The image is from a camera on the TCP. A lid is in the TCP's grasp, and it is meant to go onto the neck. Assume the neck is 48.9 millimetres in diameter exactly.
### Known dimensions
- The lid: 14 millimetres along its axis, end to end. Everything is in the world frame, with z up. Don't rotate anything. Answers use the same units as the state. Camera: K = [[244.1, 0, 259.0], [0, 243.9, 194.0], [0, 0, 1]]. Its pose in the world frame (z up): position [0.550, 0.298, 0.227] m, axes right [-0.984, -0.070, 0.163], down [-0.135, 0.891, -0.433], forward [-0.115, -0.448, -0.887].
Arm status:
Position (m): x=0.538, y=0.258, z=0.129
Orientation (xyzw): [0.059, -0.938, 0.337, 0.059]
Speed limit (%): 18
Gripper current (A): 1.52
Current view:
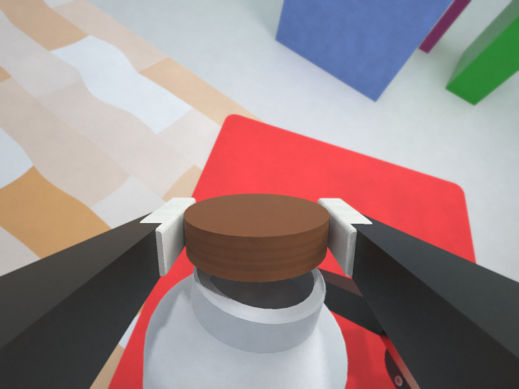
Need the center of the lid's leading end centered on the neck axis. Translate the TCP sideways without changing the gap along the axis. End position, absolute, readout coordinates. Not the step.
x=0.536, y=0.262, z=0.133
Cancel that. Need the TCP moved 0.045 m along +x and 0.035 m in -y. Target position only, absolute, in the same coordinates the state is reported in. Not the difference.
x=0.583, y=0.223, z=0.129
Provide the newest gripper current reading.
1.52 A
